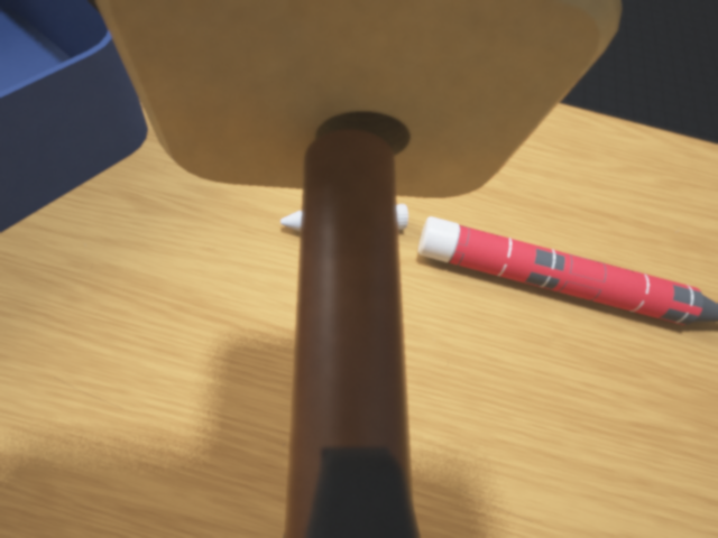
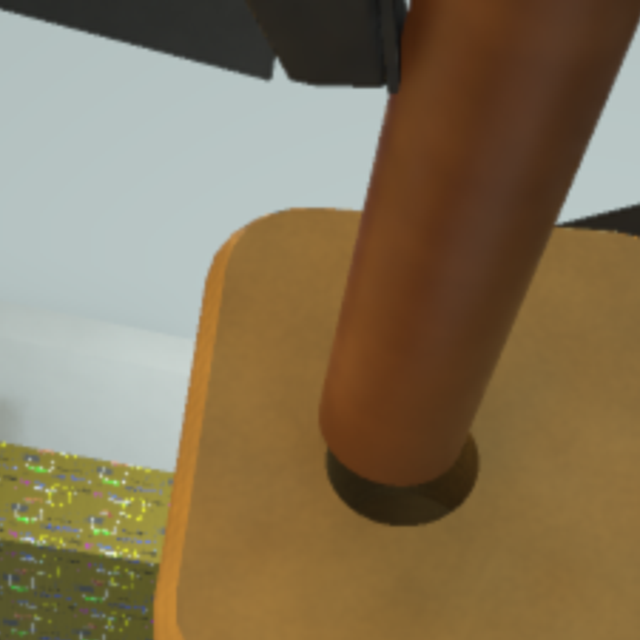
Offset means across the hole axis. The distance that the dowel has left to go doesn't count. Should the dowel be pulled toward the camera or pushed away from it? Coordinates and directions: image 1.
pulled

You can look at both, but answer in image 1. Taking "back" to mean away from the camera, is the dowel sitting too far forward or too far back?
too far back

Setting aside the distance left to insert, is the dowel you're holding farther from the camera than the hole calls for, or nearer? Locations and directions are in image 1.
Farther

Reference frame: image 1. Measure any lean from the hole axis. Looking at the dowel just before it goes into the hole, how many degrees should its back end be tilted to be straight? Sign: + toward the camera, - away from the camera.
-11°

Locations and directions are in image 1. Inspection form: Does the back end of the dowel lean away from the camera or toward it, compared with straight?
The back end leans 11° toward the camera.

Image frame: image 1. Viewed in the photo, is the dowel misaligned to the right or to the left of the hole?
Left

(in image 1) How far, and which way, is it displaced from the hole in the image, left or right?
1.6 mm left

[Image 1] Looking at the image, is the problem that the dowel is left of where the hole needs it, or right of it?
It's left of it.
